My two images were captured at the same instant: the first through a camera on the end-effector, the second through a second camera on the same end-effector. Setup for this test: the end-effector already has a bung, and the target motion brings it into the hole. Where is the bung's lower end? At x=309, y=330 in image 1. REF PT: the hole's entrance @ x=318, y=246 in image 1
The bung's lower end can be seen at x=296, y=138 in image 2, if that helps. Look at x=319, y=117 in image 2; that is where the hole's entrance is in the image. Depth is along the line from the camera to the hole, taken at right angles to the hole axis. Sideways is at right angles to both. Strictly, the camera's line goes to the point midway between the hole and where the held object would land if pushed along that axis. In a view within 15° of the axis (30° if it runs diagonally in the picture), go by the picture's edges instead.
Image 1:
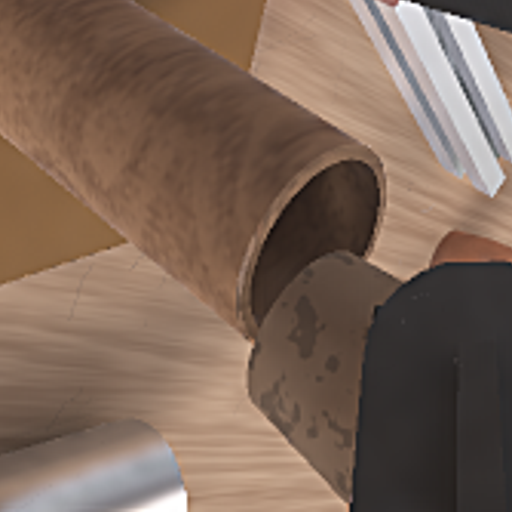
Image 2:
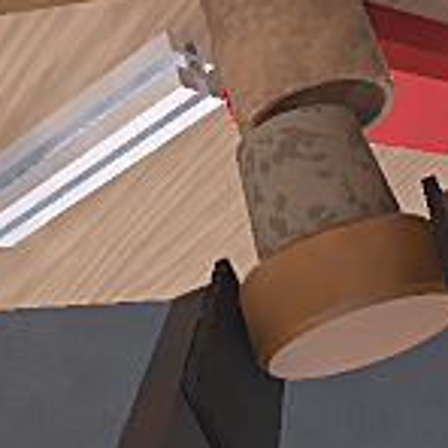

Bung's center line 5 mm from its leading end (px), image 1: x=344, y=357
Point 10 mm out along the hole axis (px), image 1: x=388, y=296
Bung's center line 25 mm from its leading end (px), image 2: x=359, y=319
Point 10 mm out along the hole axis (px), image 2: x=341, y=182
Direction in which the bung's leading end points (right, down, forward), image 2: [-0.28, -0.81, 0.51]
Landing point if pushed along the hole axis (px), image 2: x=286, y=109
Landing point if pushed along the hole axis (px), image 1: x=278, y=306
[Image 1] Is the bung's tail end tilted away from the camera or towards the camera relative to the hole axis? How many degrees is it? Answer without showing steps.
Towards, 1 degree
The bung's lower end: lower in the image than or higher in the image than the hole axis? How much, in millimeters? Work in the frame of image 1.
Lower, 7 mm
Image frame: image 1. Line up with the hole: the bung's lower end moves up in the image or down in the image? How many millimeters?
Up, 7 mm
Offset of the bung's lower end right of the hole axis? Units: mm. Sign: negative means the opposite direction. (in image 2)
-4
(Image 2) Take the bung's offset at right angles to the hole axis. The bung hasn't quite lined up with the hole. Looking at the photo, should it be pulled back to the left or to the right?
It should be pulled back to the right.
